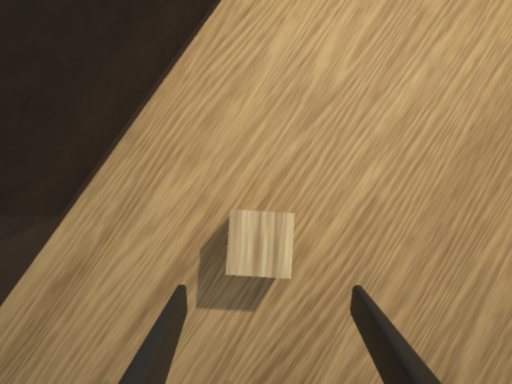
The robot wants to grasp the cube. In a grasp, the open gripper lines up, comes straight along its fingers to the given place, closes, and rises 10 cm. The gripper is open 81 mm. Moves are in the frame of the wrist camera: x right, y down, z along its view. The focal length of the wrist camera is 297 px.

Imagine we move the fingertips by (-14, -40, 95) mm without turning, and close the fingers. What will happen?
It's held firmly, and lifts cleanly.

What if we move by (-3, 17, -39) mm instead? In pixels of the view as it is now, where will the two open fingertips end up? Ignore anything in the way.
(153, 383) and (377, 382)

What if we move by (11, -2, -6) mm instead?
(206, 298) and (378, 299)

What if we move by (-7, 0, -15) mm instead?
(163, 310) and (346, 311)

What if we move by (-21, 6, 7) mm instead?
(150, 305) and (307, 306)

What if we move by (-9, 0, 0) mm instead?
(168, 298) and (332, 299)

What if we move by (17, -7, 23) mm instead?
(225, 272) and (367, 272)
